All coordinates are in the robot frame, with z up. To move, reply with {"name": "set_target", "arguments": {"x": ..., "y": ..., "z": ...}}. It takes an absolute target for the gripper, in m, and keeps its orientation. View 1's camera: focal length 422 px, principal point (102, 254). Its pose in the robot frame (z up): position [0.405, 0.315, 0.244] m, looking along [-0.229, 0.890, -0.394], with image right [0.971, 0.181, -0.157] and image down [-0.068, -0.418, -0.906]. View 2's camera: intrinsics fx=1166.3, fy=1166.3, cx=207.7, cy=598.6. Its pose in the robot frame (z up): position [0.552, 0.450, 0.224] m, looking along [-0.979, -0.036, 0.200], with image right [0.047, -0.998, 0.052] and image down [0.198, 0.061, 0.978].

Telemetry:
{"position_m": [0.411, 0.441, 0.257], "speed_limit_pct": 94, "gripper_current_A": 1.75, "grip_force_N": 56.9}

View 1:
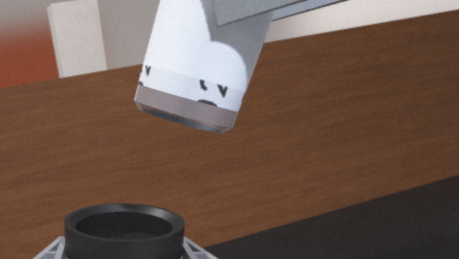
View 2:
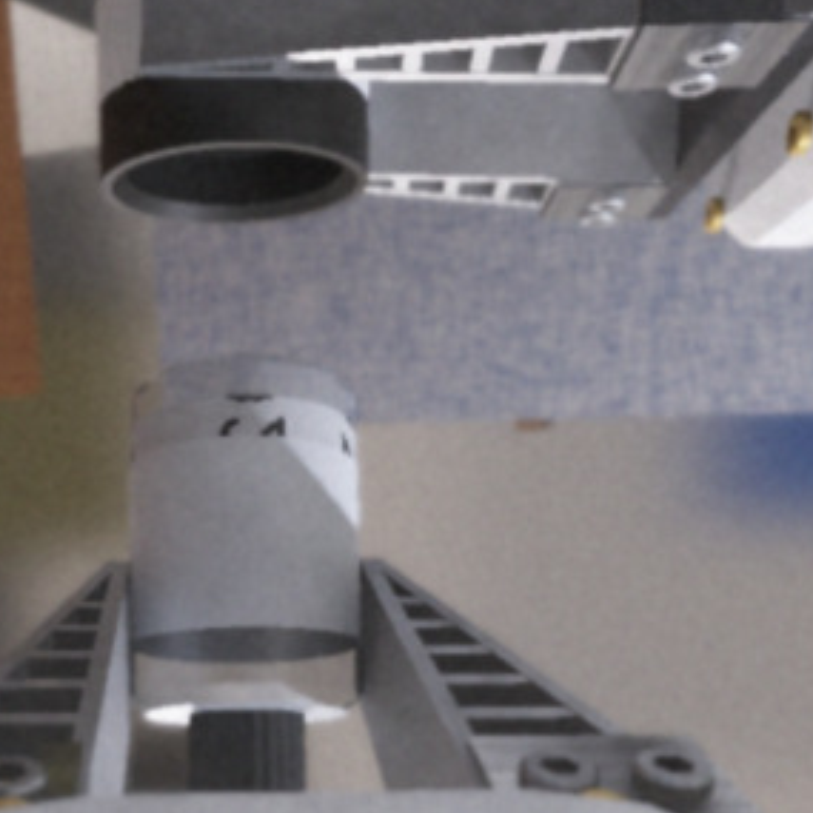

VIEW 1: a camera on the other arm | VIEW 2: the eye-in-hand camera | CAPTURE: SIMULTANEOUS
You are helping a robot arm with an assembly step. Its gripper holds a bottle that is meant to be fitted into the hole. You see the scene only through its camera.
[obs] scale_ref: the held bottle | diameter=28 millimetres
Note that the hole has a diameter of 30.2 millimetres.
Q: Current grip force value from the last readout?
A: 56.9 N

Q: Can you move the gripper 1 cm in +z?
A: {"name": "set_target", "arguments": {"x": 0.411, "y": 0.441, "z": 0.267}}
